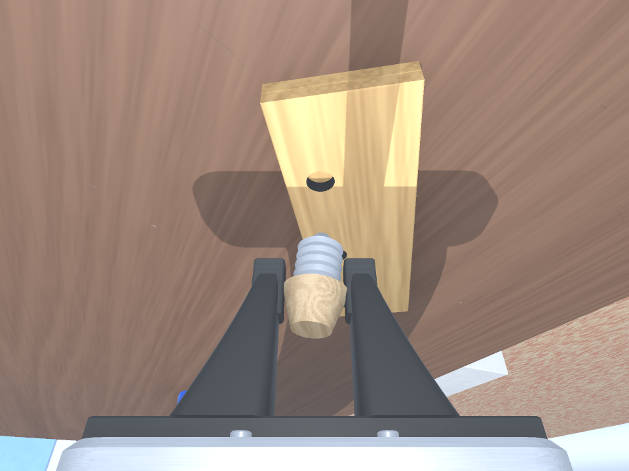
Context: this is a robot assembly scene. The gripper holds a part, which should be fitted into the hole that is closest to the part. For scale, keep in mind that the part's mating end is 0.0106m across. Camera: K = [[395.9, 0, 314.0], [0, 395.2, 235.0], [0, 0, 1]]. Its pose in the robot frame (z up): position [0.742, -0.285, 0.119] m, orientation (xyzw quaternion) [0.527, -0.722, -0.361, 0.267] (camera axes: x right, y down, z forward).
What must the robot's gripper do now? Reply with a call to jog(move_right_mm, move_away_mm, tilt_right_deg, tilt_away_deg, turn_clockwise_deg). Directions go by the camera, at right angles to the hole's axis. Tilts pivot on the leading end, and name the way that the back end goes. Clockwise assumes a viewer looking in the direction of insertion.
jog(-0.1, -5.4, 6, 0, 0)
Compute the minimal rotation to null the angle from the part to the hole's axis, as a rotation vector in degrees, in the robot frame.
[6, -2, 0]
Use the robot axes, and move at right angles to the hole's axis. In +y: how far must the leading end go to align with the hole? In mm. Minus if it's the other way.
-1.4
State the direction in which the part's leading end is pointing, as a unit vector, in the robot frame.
[-0.04, -0.10, -0.99]
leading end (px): (321, 237)
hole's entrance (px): (320, 181)
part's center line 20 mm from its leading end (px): (316, 284)
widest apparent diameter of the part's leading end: 15 px
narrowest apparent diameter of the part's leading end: 9 px
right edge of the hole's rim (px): (334, 181)
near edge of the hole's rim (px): (320, 171)
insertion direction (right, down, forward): [-0.01, -0.80, 0.60]
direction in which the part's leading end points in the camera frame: [0.10, -0.80, 0.60]
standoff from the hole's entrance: 22.6 mm
